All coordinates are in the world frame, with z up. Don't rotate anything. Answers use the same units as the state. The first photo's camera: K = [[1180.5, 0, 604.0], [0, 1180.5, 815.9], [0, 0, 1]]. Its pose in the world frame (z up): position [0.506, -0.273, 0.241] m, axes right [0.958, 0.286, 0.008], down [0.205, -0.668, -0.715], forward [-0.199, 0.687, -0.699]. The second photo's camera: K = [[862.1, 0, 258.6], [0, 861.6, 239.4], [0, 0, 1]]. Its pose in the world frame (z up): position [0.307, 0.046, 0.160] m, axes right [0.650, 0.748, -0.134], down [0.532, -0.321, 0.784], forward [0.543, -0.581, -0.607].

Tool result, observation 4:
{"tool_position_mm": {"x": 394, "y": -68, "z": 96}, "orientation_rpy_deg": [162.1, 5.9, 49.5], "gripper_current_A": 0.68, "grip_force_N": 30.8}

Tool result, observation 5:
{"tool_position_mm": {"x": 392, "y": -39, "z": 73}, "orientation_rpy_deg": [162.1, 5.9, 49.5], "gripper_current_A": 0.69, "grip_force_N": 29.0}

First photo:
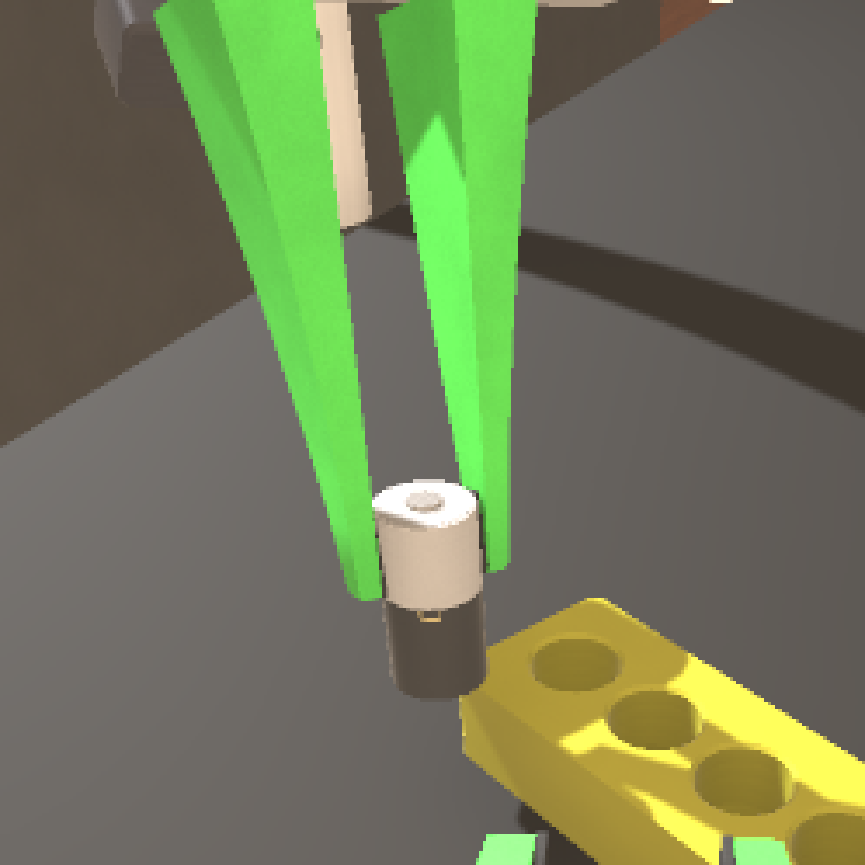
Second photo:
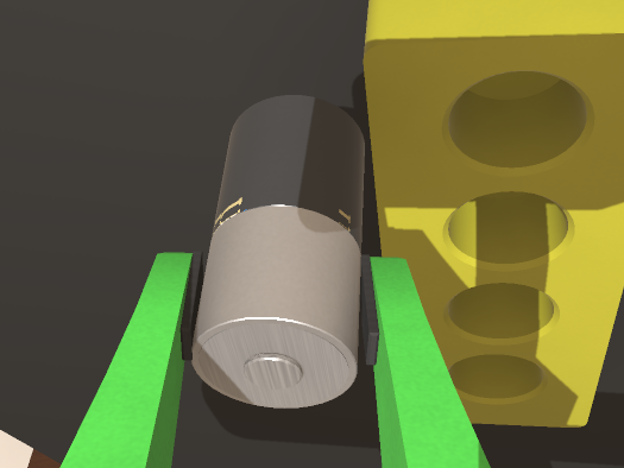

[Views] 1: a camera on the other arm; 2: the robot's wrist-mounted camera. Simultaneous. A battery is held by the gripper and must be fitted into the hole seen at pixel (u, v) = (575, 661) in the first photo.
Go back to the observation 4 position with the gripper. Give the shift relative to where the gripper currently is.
{"x": 2, "y": -29, "z": 23}
